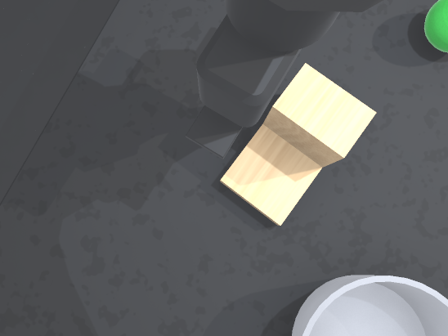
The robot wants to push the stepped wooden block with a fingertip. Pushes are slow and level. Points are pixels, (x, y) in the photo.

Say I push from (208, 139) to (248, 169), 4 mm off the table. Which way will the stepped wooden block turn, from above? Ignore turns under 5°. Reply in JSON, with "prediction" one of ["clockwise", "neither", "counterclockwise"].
{"prediction": "counterclockwise"}
